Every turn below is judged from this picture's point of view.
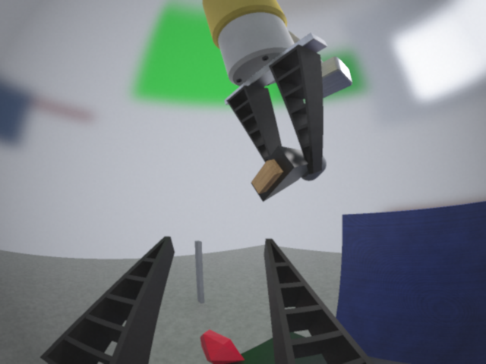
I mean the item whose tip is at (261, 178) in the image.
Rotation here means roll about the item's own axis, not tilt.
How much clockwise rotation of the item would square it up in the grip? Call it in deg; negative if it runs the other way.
28
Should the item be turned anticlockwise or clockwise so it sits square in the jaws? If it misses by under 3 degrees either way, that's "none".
clockwise
